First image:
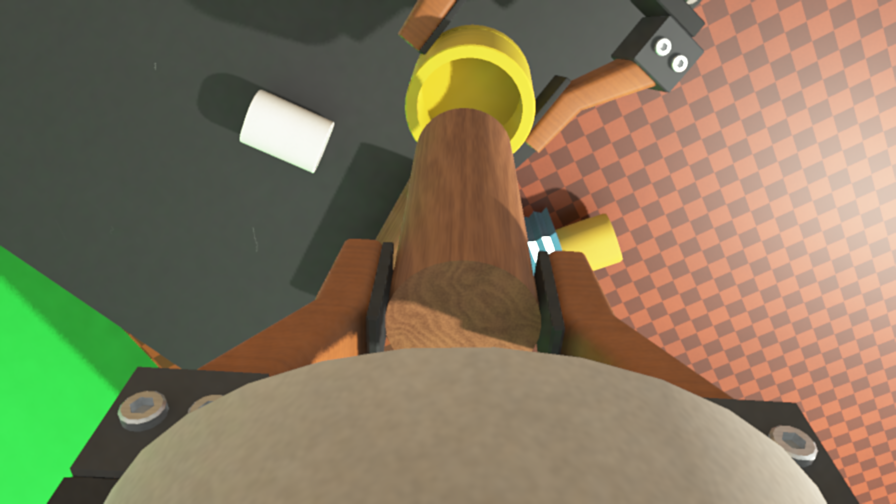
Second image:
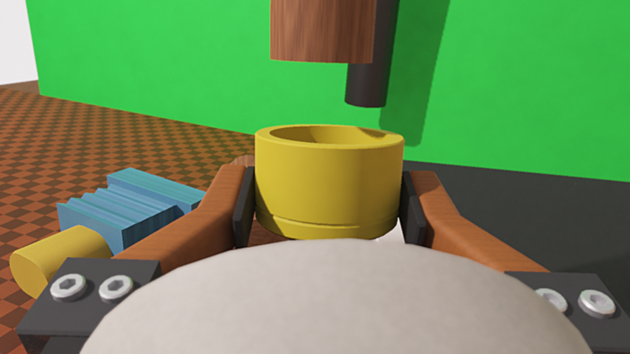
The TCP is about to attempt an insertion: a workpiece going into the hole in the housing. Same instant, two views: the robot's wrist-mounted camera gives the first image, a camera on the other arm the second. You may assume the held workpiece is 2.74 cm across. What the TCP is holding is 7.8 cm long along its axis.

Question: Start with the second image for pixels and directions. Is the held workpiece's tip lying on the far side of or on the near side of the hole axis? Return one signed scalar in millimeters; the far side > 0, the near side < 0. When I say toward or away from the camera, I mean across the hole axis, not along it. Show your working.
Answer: The second image: tip at (321, 60), hole at (329, 133)
The first image: tip at (463, 154), hole at (469, 110)
Let g be the gap along the axis, d the offset away from the second image's camera, and s the offset to the right in the second image
s ≈ -3.0 mm
In the second image it looks 19.5 mm out along the axis: 0.99 g + 0.15 d = 19.5
In the first image it looks 12.3 mm out along the axis: 0.36 g + 0.73 d - 0.58 s = 12.3
Solving: g = 18.9 mm, d = 5.1 mm
Answer: 5.1
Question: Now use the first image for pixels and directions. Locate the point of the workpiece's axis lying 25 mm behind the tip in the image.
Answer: (463, 193)
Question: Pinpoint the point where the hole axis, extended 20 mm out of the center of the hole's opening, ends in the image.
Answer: (467, 137)
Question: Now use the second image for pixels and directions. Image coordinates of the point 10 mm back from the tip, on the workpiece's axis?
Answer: (322, 21)
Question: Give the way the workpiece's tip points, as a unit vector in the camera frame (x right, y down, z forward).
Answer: [-0.03, 0.95, 0.30]
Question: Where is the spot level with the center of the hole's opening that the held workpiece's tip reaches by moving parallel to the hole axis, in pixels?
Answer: (318, 130)
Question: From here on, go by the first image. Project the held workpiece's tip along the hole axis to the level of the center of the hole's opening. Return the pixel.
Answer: (465, 128)
